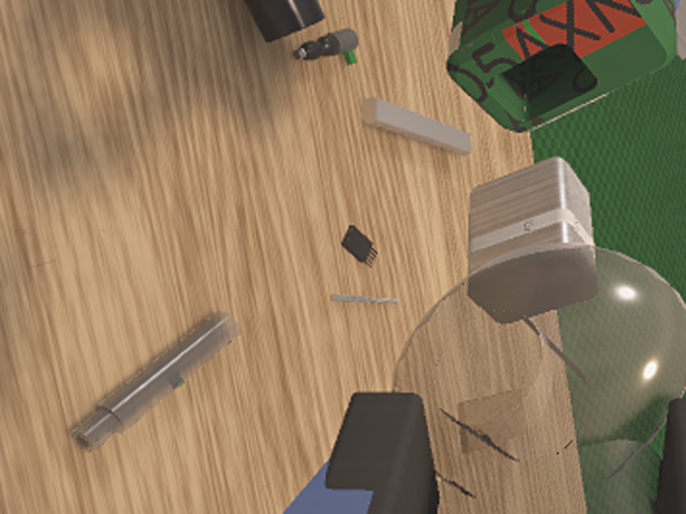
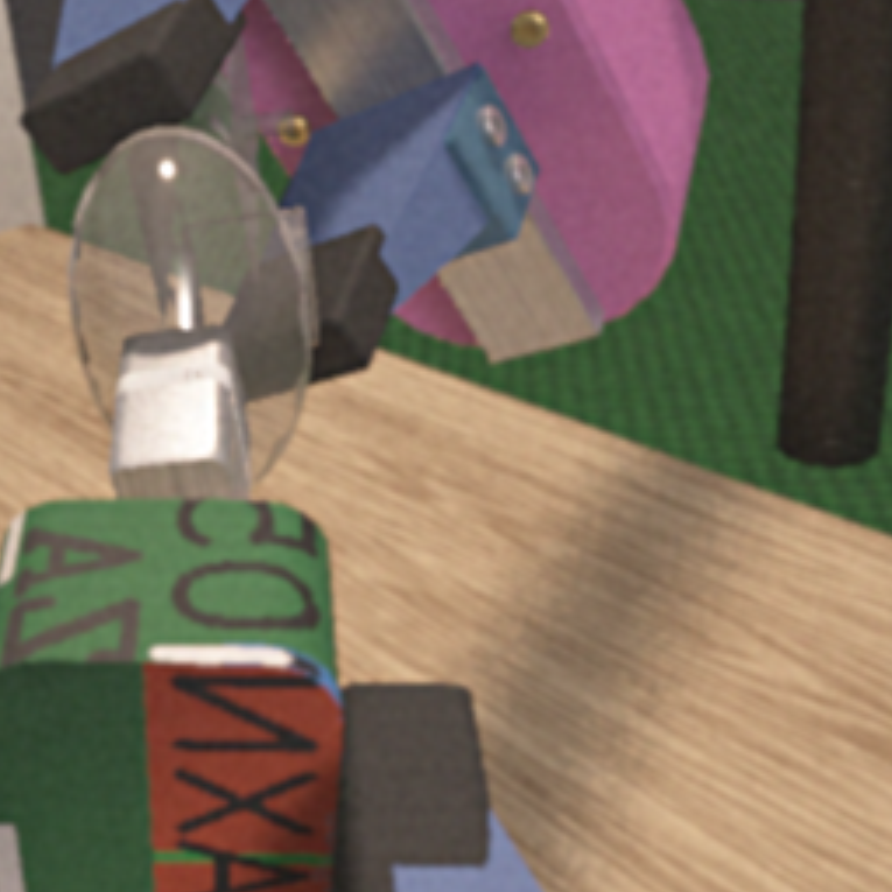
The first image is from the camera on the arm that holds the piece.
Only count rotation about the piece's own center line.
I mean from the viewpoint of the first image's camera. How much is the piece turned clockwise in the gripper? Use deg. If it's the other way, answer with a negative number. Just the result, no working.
-24
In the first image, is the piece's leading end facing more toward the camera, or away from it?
away
